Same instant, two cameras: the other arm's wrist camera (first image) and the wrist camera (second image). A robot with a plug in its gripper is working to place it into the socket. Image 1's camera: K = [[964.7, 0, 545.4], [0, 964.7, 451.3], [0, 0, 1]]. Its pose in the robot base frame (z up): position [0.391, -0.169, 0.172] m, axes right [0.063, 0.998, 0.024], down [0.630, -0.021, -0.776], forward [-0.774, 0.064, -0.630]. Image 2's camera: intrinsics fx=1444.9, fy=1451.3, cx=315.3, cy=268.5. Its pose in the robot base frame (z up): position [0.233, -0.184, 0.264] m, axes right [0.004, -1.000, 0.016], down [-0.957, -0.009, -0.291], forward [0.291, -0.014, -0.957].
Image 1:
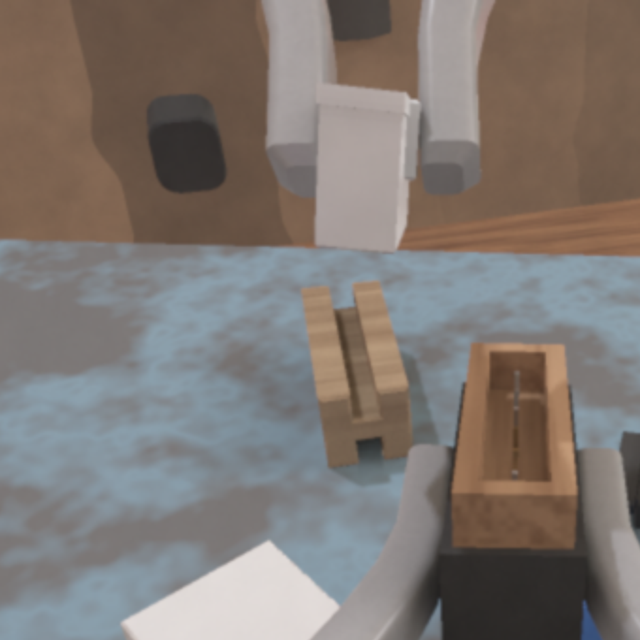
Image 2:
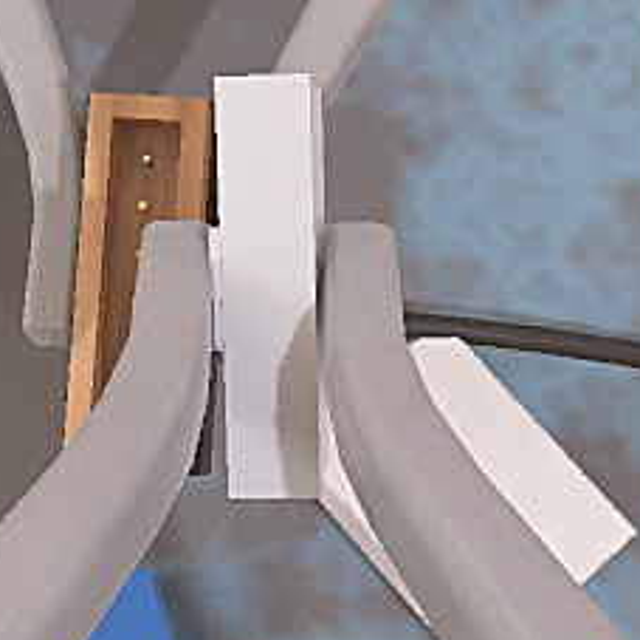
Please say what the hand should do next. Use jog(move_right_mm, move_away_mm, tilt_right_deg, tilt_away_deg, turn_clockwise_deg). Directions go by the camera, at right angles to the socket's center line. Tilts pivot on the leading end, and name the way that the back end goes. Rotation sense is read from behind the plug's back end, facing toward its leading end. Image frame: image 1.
jog(19.1, -3.1, -5, -12, 4)

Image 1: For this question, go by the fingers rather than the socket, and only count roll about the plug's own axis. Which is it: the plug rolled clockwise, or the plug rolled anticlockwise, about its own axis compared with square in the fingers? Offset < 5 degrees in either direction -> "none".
none
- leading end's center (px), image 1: (367, 235)
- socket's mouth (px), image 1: (516, 407)
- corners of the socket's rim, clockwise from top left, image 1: (489, 350), (545, 351), (551, 481), (478, 480)
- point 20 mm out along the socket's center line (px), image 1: (519, 267)
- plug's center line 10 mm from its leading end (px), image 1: (371, 153)
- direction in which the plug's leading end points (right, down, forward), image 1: [-0.10, 0.95, 0.29]
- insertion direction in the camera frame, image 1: [-0.03, 0.87, 0.49]
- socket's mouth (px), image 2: (136, 275)
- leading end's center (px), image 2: (287, 274)
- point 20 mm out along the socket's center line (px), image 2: (112, 253)
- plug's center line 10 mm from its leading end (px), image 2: (276, 283)
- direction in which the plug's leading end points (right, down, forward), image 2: [0.09, -0.08, 0.99]
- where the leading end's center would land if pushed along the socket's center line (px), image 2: (291, 297)
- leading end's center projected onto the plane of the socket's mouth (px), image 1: (377, 399)

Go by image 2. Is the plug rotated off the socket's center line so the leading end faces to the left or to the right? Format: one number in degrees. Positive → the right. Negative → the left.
+4.8

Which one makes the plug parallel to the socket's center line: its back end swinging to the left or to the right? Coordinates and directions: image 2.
right
